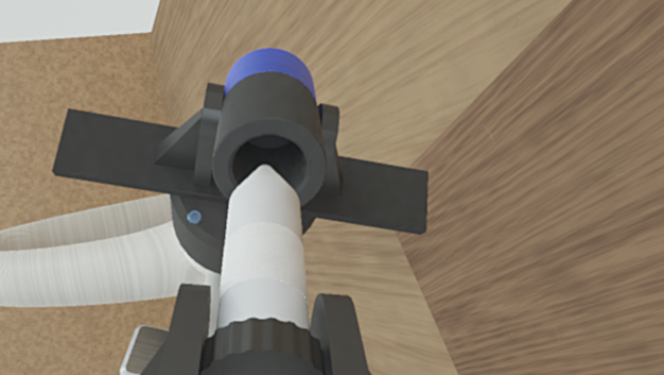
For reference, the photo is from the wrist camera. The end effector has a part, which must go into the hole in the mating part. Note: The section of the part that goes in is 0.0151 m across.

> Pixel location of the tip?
(265, 171)
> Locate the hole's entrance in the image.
(269, 170)
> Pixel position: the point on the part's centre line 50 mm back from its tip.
(262, 347)
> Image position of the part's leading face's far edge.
(264, 178)
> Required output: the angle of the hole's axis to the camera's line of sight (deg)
33°
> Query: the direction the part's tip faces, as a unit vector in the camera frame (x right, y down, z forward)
[0.02, -0.61, 0.79]
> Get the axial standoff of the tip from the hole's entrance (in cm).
0.09 cm
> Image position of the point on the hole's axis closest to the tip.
(269, 172)
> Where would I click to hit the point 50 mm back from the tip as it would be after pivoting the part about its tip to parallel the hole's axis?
(262, 347)
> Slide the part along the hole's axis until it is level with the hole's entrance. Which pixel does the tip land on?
(265, 169)
